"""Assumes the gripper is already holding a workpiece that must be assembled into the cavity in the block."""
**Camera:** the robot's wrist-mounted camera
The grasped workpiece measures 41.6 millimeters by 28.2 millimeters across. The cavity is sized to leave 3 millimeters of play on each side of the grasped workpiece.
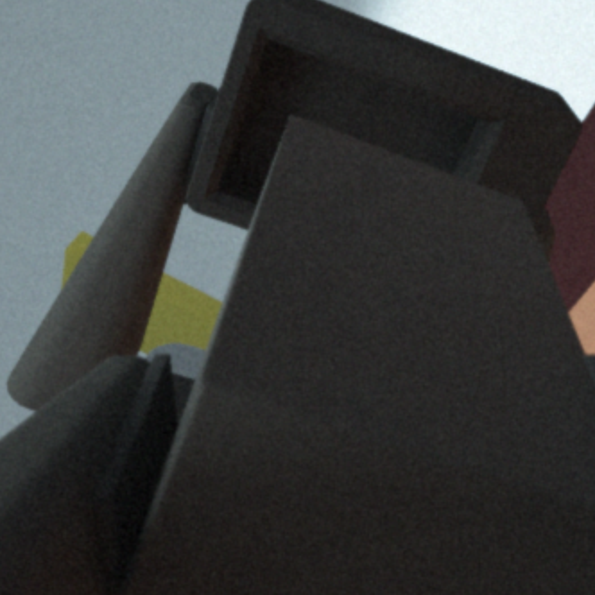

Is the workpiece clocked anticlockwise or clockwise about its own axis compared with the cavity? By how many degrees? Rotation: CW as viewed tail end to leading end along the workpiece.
clockwise, 1°

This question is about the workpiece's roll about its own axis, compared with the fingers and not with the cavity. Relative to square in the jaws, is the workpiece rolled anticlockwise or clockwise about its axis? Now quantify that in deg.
clockwise, 21°

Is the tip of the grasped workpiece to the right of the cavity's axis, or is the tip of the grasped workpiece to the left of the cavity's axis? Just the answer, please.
right

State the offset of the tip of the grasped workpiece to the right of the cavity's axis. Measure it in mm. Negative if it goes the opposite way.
5.6

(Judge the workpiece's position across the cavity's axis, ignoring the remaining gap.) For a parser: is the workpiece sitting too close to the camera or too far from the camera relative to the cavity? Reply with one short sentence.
It is too far from the camera.

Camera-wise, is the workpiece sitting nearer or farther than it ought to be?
farther

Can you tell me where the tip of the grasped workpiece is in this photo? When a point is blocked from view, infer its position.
[378, 229]

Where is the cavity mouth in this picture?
[351, 160]

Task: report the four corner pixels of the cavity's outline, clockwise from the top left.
[265, 40], [492, 125], [427, 268], [214, 194]

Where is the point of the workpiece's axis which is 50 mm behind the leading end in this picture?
[377, 404]

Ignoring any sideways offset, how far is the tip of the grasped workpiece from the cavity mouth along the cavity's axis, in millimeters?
29.2 mm

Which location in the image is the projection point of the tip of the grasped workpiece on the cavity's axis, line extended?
[345, 217]

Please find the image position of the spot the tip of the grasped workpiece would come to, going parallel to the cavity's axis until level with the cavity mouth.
[378, 170]

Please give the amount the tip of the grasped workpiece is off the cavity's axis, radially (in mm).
5.9 mm
